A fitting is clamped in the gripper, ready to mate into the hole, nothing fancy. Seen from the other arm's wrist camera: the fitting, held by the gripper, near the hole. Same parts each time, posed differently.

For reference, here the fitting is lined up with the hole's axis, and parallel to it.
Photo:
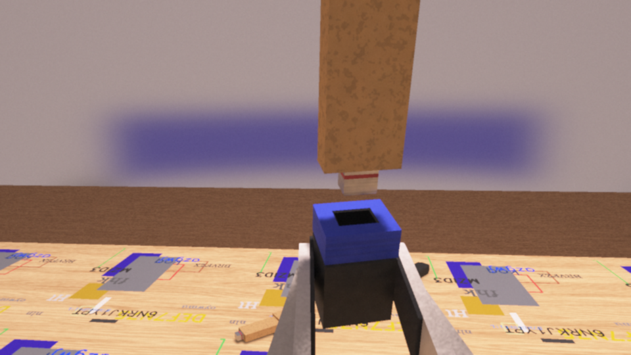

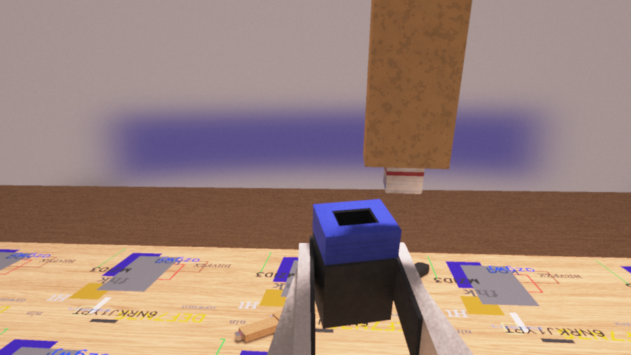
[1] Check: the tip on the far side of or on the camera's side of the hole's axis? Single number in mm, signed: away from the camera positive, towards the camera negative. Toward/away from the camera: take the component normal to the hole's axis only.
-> -1.5

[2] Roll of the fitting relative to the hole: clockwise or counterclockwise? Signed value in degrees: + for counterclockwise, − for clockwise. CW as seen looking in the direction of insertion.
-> -14

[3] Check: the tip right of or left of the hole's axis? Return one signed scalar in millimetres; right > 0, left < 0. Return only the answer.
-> 8.8

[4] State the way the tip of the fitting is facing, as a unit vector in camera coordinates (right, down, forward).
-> [-0.01, 0.92, 0.38]

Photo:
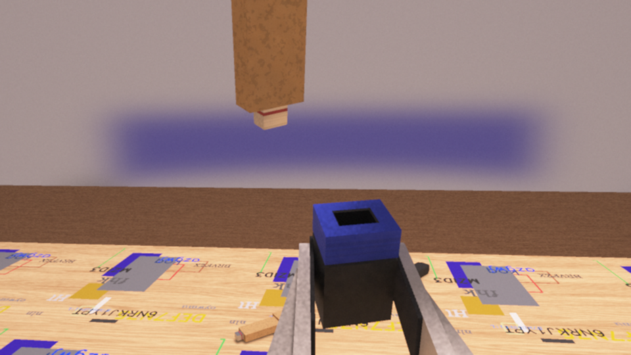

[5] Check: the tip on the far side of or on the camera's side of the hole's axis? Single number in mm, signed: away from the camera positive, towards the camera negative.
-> 25.8

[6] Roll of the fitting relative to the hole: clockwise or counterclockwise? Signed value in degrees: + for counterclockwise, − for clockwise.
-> 26

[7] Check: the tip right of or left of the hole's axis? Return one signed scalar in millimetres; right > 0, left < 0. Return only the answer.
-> -19.6

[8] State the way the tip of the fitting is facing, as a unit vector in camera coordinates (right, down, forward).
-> [-0.05, 0.87, 0.49]

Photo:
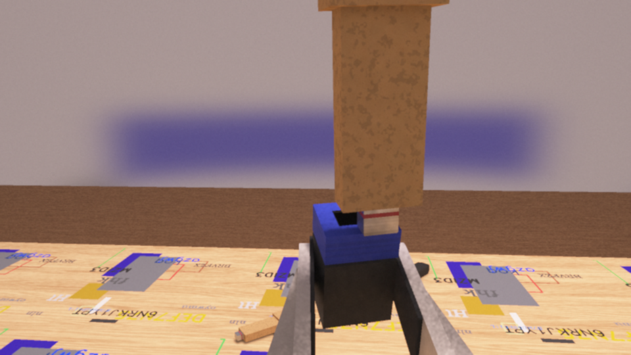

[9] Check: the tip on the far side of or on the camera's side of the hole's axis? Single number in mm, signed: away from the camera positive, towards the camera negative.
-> -5.4

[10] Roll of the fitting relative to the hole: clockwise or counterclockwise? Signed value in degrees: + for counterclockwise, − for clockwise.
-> -1

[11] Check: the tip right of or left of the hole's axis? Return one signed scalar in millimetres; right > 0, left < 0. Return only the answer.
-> 4.6

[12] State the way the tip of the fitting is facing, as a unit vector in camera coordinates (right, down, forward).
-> [0.03, 0.96, 0.29]

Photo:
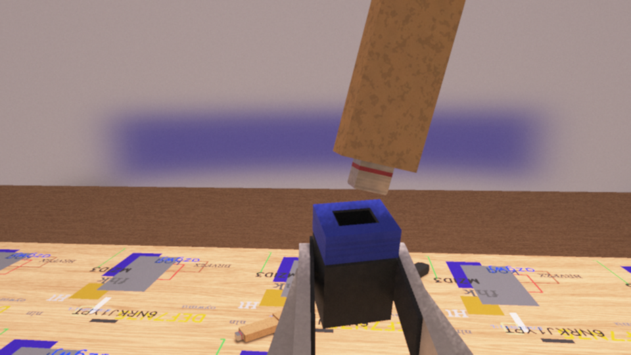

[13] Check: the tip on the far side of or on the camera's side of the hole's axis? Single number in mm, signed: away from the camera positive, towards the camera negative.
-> -2.4

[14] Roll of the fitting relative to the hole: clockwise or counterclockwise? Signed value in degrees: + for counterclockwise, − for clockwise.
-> -1

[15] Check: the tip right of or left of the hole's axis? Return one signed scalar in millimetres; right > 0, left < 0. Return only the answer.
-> 1.9

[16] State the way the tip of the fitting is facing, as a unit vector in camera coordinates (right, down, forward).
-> [-0.24, 0.96, 0.14]

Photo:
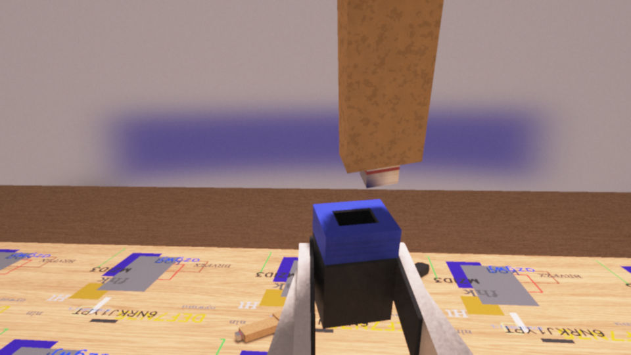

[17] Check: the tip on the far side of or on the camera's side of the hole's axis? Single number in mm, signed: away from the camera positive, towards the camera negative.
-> 4.7

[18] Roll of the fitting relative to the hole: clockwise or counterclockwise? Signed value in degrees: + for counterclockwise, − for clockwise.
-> 0

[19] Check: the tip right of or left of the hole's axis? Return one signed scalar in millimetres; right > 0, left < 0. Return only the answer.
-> 4.3

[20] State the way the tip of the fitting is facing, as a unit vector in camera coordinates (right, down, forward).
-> [0.04, 0.78, 0.62]

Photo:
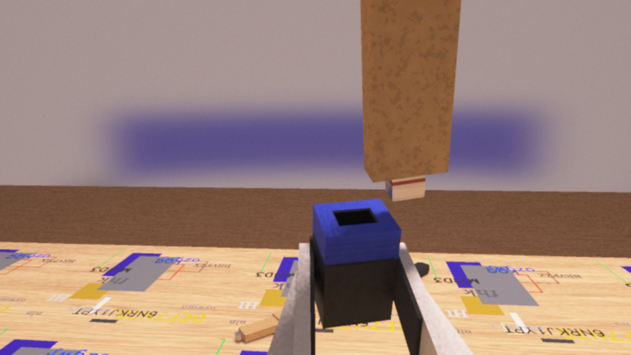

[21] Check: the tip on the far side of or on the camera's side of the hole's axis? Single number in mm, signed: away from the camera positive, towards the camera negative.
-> 3.5

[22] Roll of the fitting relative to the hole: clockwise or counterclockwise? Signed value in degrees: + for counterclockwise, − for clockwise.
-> -1

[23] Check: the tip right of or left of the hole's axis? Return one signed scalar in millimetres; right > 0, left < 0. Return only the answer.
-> 9.7

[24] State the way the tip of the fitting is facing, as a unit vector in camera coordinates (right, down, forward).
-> [0.07, 0.89, 0.45]

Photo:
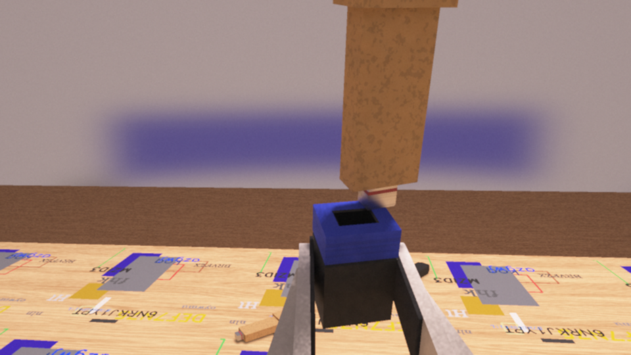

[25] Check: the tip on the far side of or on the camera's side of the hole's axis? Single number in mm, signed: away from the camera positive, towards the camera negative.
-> 6.3

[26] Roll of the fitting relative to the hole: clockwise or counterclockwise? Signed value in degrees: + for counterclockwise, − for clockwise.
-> 9

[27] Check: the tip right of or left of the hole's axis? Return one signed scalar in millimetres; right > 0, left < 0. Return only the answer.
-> 4.3

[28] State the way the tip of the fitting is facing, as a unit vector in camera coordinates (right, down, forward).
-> [-0.02, 0.91, 0.42]
